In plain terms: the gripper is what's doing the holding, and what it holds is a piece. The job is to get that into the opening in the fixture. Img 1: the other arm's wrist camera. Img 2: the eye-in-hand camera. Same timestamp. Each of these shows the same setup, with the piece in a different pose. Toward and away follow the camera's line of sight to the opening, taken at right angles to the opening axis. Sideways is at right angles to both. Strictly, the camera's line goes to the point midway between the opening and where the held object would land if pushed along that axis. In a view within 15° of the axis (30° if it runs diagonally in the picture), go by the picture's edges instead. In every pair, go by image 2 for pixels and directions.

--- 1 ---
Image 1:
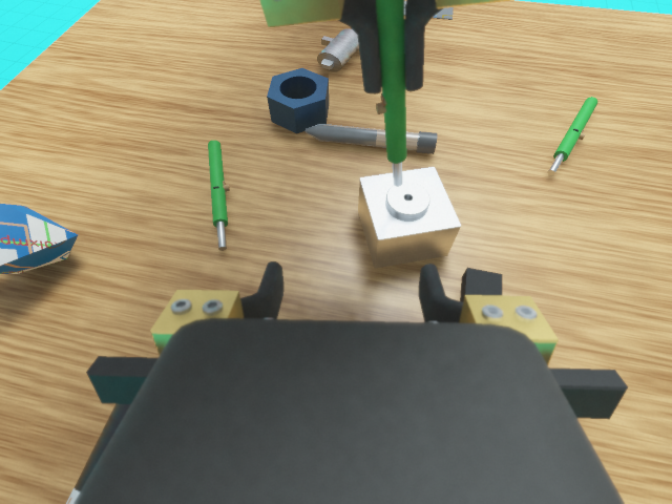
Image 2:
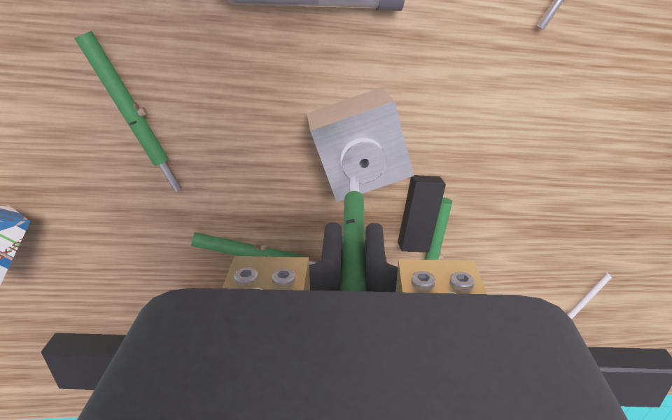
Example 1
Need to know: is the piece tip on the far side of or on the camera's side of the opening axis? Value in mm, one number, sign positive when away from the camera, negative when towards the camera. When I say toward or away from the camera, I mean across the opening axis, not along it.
+0.3
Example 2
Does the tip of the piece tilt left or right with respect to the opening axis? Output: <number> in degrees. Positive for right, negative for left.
+9.1
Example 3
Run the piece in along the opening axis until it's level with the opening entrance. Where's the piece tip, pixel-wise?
[350, 169]
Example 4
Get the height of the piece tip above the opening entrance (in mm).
10.2 mm

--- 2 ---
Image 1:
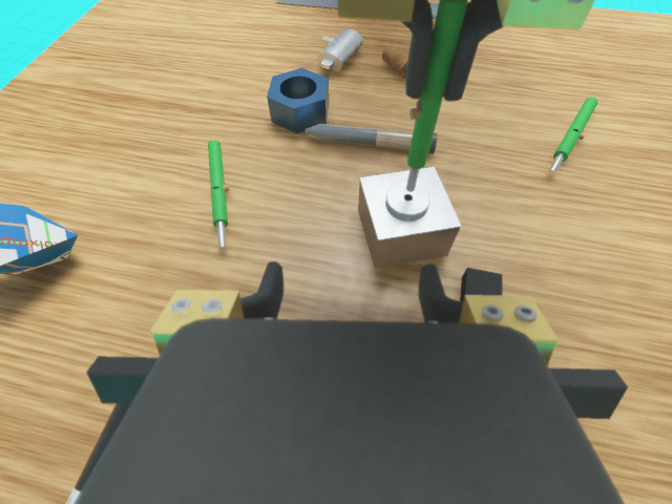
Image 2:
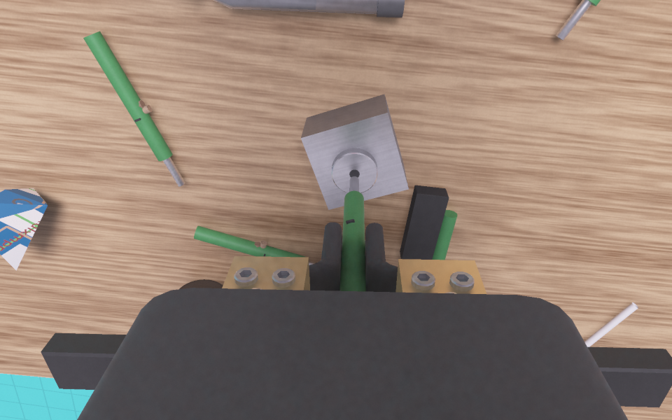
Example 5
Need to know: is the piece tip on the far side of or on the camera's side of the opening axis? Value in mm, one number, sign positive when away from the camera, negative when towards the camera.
0.0
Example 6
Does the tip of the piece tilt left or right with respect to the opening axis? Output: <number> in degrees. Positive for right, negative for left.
0.0
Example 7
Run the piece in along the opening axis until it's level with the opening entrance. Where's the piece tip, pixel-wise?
[354, 174]
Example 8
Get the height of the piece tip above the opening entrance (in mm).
5.1 mm

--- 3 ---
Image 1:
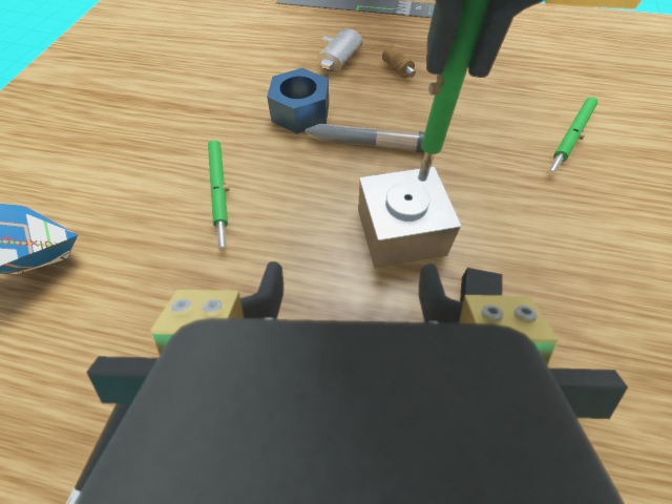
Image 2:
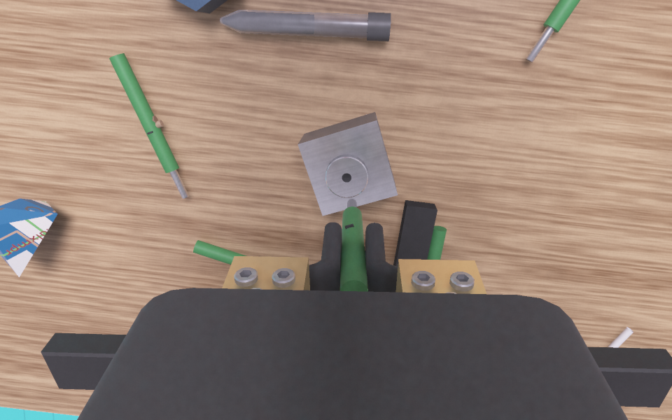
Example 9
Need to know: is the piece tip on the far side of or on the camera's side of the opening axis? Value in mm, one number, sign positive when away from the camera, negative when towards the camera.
+4.8
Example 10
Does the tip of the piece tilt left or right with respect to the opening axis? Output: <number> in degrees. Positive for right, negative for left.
-1.5
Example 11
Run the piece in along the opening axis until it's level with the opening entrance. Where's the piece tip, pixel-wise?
[352, 189]
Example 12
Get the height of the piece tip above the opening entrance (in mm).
16.7 mm

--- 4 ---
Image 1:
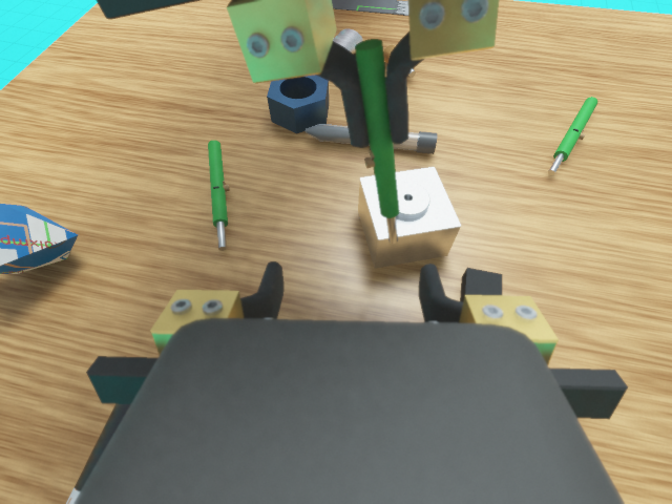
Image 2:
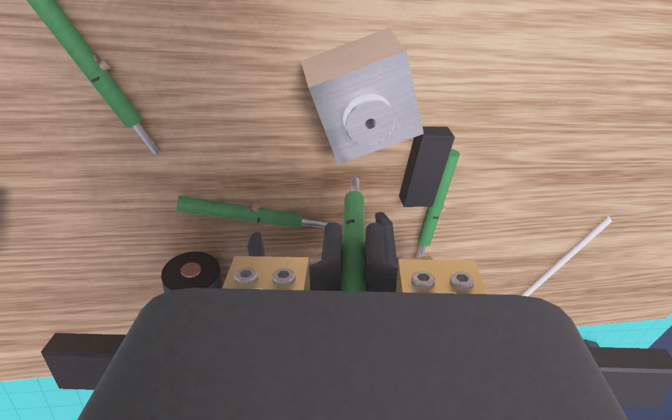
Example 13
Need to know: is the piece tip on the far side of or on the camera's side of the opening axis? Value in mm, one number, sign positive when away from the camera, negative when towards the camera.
+19.4
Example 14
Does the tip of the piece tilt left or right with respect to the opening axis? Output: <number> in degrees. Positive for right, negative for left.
+8.1
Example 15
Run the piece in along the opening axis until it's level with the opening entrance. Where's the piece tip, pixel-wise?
[353, 178]
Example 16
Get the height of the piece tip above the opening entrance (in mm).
1.4 mm
